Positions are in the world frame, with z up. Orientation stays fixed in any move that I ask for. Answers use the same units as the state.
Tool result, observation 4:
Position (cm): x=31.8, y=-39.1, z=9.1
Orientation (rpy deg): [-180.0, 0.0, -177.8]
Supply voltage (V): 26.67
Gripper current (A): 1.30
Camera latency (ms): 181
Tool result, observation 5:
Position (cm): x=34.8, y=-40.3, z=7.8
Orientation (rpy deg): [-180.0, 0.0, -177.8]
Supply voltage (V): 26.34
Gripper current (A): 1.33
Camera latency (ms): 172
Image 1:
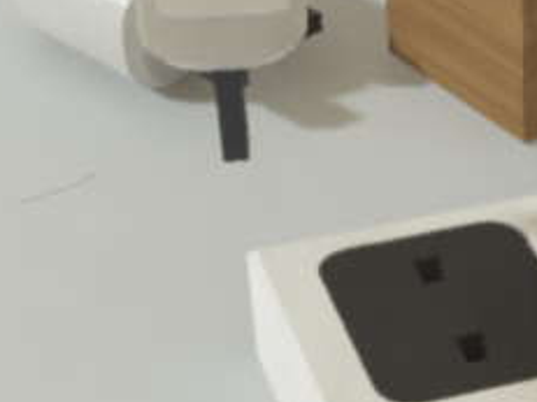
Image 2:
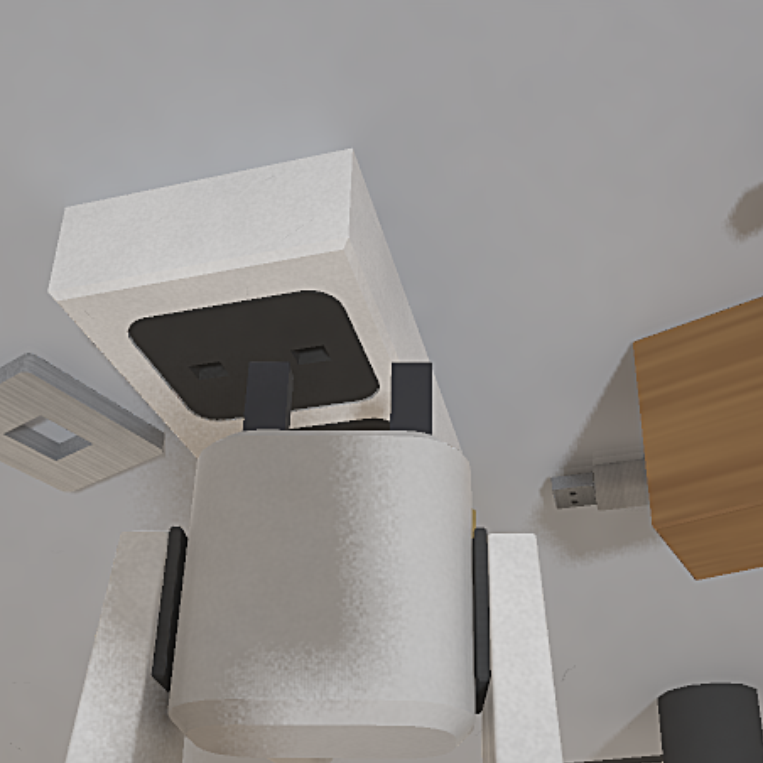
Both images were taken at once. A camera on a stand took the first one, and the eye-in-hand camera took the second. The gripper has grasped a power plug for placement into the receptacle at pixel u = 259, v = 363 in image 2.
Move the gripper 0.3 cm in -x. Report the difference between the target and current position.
x=-0.3, y=0.0, z=0.0
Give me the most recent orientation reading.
[-180.0, 0.0, -177.8]
